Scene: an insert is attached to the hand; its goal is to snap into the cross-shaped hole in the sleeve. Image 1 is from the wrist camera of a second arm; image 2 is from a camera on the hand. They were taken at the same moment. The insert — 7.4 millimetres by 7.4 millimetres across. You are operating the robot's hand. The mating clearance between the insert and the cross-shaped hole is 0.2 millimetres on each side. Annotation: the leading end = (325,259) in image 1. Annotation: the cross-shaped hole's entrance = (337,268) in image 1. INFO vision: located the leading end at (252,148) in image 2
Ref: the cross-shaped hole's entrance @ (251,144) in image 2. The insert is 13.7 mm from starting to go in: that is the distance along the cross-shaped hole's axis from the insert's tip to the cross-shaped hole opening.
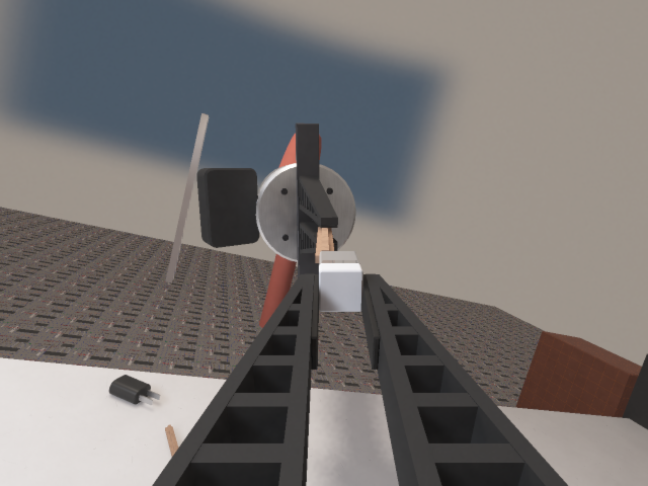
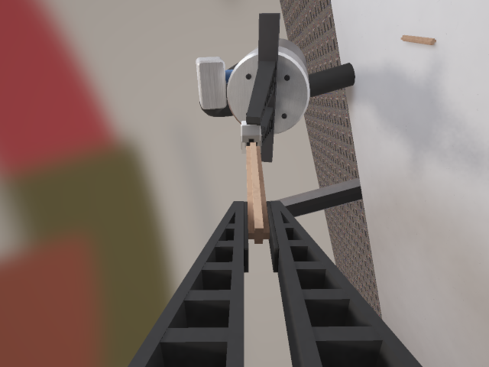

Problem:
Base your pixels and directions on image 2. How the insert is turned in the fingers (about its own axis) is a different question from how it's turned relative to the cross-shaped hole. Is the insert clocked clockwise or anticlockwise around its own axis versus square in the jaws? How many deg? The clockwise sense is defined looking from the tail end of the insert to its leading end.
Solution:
0.0°

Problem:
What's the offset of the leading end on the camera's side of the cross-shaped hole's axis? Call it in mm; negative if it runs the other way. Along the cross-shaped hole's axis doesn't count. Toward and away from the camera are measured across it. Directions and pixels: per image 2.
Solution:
4

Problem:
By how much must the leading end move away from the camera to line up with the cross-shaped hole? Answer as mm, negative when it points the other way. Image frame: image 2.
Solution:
4

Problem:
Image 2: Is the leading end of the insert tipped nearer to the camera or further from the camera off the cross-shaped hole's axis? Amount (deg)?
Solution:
0.0°
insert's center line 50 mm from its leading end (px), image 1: (324,235)
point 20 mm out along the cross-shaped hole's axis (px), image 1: (335,254)
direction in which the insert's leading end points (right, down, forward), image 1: [0.00, 0.20, -0.98]
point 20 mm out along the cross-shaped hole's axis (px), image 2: (252,160)
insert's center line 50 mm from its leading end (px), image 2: (256,204)
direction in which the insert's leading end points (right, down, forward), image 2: [0.00, -0.55, 0.83]
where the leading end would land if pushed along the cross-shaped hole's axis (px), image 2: (252,138)
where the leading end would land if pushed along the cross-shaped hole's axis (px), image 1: (325,269)

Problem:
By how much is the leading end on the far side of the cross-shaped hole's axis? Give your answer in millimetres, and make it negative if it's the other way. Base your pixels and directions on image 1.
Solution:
0
